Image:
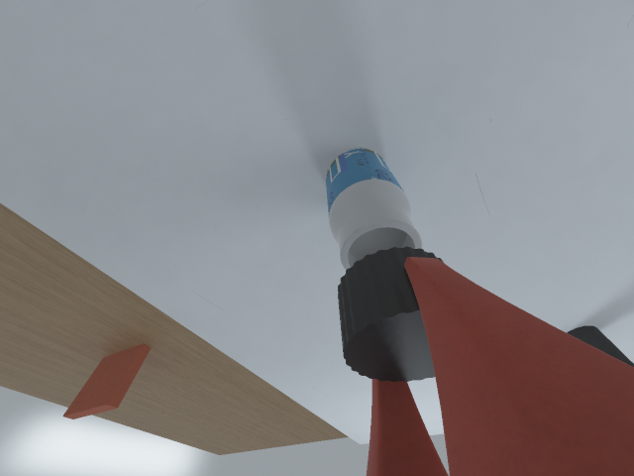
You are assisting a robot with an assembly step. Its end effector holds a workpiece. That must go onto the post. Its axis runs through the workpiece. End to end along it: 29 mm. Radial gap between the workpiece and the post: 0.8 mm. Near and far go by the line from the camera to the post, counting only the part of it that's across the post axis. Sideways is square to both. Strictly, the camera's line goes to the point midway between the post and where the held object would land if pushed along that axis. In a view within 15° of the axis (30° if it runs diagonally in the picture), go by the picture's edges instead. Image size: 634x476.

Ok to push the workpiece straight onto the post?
Yes. It's lined up and straight, so slide it straight on.
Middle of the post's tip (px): [380, 254]
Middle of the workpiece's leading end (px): [391, 289]
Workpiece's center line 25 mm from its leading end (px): [408, 340]
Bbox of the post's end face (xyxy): [342, 222, 420, 281]
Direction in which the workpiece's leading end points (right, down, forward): [0.00, -0.63, 0.78]
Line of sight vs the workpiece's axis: 51°
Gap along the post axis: 24 mm
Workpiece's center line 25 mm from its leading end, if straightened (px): [408, 340]
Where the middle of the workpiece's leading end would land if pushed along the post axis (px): [380, 254]
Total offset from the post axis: 0 mm
